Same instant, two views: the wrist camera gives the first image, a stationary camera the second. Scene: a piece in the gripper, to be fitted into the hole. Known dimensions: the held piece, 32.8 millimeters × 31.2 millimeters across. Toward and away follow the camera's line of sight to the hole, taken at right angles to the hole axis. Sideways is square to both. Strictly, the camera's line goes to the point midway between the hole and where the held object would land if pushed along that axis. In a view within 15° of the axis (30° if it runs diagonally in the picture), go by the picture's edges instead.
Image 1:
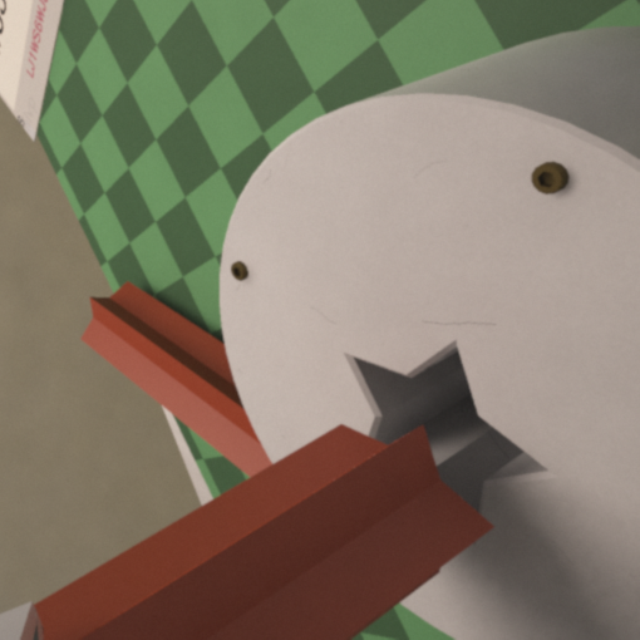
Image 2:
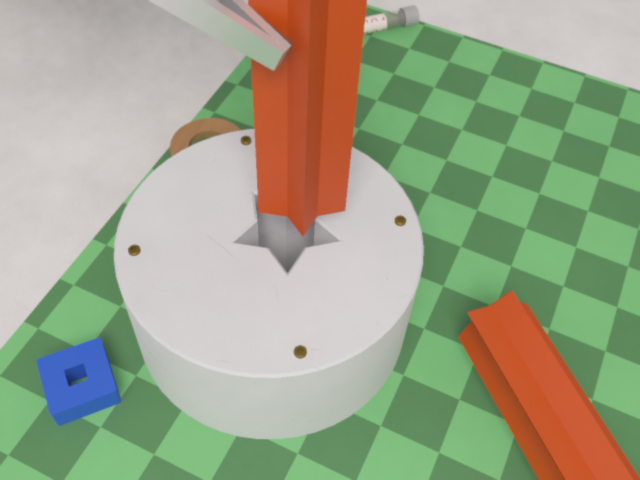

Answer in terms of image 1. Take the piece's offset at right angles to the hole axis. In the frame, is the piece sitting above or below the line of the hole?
Below

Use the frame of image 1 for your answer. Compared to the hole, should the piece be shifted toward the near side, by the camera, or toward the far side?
Toward the near side, 5.0 mm.

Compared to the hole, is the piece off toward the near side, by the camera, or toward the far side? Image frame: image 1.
Toward the far side, 5.0 mm.

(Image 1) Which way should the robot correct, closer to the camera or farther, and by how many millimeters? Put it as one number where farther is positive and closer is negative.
-5.0 mm
